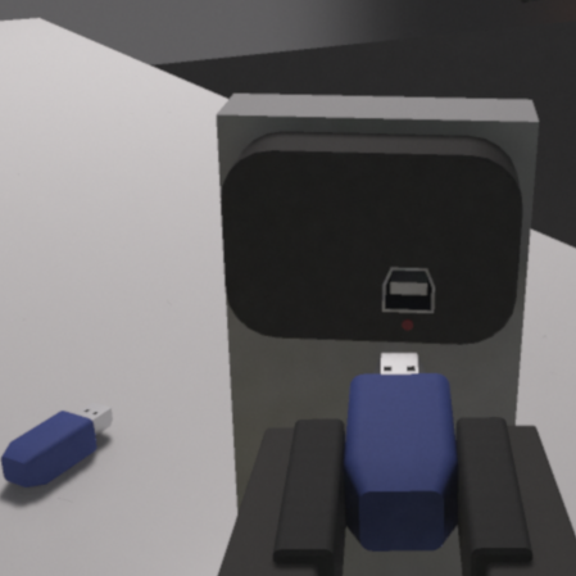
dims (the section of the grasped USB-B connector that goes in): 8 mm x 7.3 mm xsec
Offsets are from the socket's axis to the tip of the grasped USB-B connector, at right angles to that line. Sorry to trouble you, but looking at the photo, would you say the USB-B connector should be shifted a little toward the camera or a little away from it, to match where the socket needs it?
toward
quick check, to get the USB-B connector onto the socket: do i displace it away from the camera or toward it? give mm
toward the camera, 4.4 mm
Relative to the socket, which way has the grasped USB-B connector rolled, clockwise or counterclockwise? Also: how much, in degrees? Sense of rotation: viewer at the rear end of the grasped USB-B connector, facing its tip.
Counterclockwise, 2 degrees
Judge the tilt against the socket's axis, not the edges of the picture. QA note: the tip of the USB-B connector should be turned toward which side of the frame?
Right
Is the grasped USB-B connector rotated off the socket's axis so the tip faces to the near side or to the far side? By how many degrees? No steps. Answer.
Far side, 1 degree
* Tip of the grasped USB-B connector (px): [399, 373]
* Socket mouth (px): [408, 290]
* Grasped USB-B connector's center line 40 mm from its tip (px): [401, 517]
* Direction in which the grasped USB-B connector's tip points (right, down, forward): [0.03, -0.42, 0.91]
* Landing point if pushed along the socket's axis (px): [405, 312]
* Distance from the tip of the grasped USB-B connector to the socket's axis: 4.4 mm
